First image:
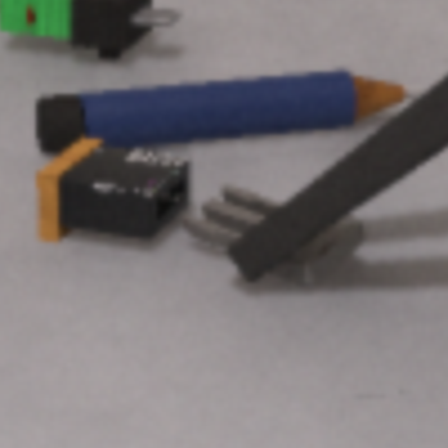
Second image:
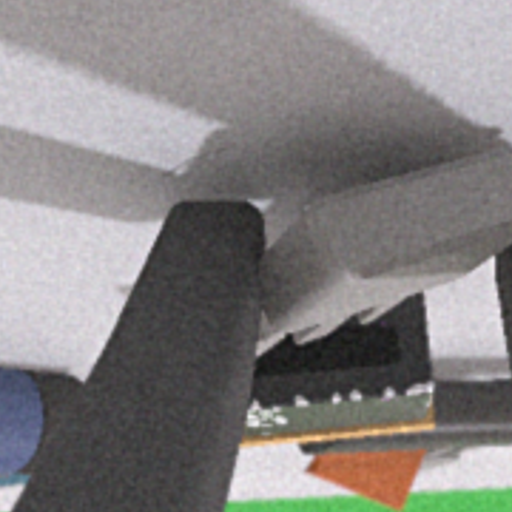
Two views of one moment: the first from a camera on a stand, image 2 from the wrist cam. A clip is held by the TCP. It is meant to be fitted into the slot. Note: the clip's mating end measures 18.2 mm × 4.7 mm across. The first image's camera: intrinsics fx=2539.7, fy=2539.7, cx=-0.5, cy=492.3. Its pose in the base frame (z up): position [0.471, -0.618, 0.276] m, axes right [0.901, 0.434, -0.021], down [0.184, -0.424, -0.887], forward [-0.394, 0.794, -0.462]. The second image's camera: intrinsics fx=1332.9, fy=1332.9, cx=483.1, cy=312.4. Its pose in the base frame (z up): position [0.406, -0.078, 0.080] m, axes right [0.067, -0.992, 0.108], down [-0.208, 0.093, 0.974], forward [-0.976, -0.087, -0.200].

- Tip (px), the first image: (206, 209)
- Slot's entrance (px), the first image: (171, 199)
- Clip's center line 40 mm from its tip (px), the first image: (333, 252)
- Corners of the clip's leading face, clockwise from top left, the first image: (182, 218), (225, 184), (228, 199), (185, 234)
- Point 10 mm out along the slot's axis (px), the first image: (208, 204)
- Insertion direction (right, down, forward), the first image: [-0.90, -0.19, 0.40]
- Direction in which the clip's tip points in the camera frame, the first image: [-0.70, -0.33, 0.63]
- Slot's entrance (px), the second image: (319, 349)
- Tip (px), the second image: (302, 321)
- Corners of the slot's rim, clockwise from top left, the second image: (238, 335), (396, 320), (400, 364), (241, 379)
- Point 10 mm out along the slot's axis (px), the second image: (315, 333)
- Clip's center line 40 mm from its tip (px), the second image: (429, 213)
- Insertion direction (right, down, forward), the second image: [-0.07, 0.21, 0.98]
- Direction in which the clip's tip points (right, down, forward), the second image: [-0.40, 0.24, 0.89]
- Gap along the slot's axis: 8.8 mm
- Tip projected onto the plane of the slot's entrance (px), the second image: (306, 336)
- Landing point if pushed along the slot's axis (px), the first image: (173, 204)

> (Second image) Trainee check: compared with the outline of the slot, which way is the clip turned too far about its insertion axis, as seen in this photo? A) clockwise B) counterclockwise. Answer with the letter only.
B

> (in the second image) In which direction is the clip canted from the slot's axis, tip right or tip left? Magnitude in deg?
Left, 19.1°

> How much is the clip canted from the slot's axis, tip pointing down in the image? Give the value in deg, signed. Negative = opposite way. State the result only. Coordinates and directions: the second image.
2.8

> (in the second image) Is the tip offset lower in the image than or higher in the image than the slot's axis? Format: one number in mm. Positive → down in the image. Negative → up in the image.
-1.6

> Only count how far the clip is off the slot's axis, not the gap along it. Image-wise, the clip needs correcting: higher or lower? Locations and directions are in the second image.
Lower

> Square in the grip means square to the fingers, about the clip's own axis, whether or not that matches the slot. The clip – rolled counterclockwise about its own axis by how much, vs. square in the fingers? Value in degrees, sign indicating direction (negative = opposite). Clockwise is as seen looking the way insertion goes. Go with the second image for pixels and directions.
21.3
